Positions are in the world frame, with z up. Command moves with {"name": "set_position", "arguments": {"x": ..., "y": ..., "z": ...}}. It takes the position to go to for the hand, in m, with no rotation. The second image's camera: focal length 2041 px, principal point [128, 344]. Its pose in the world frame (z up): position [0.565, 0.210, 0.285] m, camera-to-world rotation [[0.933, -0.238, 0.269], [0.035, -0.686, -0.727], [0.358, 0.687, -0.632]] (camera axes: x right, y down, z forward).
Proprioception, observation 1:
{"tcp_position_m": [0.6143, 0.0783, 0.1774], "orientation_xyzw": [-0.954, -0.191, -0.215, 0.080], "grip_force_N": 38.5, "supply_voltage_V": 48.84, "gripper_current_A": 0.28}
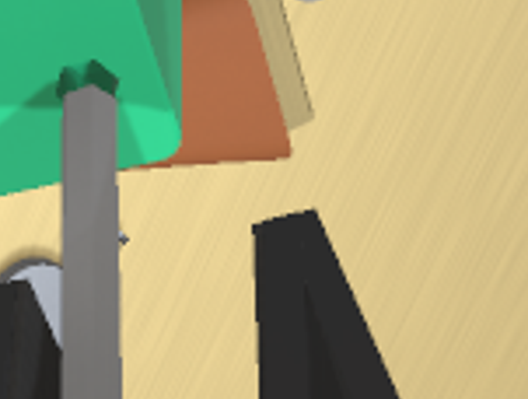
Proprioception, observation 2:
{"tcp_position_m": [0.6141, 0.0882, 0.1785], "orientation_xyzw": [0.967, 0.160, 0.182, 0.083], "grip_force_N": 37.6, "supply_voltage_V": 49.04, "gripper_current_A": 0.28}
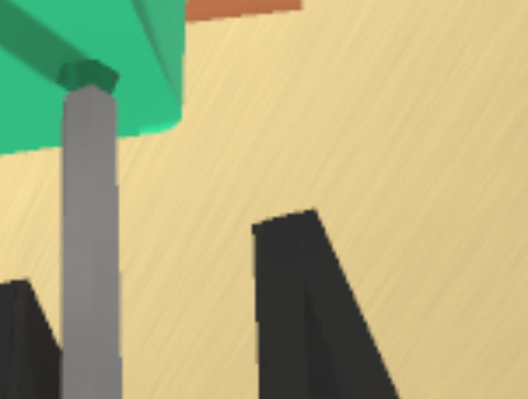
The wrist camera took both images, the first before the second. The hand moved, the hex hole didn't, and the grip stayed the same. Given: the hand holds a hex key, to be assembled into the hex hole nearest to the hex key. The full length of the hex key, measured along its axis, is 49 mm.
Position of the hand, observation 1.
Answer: [0.6143, 0.0783, 0.1774]
